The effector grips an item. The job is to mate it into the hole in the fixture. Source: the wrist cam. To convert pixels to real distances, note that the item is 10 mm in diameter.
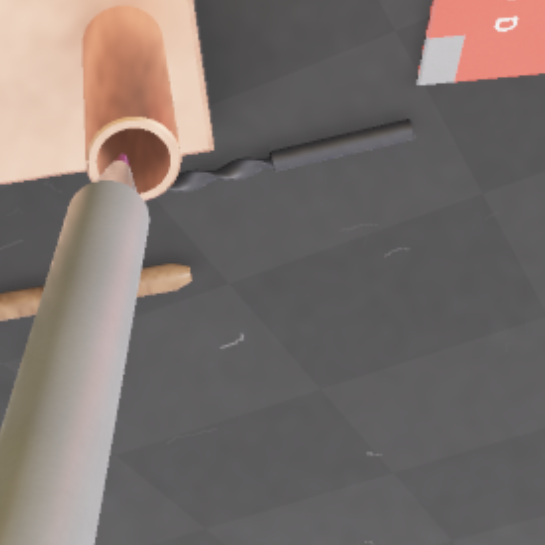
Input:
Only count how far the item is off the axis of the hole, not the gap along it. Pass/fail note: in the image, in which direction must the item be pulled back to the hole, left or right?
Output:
Right
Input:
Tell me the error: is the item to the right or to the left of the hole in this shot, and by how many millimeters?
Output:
To the left, 1.4 millimeters
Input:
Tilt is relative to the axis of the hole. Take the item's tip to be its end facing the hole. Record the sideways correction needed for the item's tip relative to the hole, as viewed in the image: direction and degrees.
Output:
Left, 6°
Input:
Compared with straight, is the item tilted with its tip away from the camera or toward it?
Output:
It's tilted with its tip away from the camera.
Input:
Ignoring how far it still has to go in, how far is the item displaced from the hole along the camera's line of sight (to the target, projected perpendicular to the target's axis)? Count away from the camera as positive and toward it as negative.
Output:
-6.1 mm
